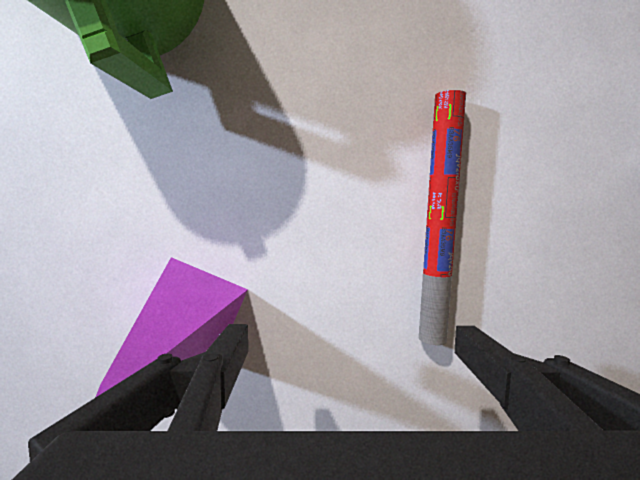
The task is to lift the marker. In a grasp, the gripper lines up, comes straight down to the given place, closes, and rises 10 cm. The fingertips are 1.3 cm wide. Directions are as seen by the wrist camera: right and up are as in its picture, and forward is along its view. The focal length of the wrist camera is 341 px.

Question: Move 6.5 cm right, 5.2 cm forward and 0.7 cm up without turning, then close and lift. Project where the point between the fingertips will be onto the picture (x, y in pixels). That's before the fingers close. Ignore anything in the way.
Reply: (453, 302)

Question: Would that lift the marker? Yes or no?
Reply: Yes
